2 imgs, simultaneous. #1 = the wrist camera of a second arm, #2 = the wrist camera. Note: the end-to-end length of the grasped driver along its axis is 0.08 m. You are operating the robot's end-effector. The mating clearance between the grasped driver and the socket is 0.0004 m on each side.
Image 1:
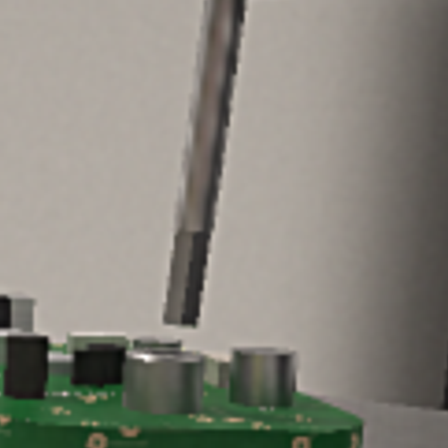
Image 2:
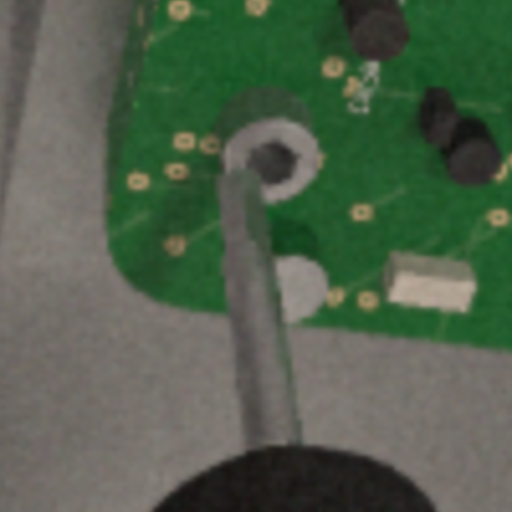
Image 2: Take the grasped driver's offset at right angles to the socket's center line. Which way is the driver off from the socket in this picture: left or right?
left

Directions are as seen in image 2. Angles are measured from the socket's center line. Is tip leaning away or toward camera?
toward

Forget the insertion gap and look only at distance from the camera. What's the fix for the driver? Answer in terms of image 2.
Move it away from the camera.
